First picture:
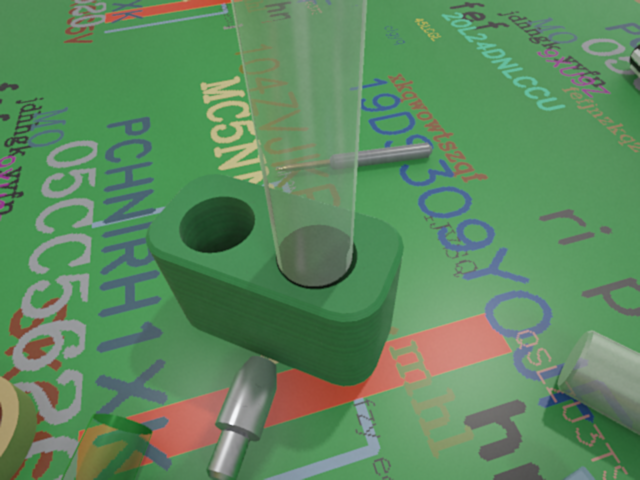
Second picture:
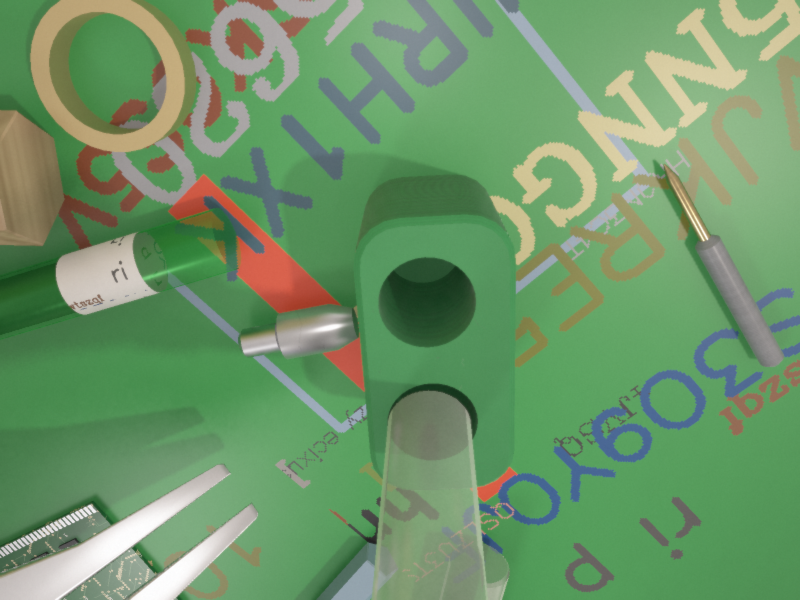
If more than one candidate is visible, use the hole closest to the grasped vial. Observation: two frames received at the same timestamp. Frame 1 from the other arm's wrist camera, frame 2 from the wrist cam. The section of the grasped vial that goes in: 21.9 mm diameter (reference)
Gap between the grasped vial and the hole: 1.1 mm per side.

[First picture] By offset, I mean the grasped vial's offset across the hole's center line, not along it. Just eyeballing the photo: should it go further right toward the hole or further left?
It should go further right.
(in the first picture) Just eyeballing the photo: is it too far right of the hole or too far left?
It's too far left.
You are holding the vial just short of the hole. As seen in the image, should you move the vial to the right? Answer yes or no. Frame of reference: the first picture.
Yes
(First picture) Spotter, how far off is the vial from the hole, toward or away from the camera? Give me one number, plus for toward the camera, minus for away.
+0.7 mm
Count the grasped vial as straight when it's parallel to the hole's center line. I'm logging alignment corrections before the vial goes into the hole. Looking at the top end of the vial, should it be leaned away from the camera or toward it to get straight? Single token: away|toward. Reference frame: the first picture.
away
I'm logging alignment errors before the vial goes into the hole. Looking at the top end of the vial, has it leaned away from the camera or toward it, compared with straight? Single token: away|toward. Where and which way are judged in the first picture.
toward
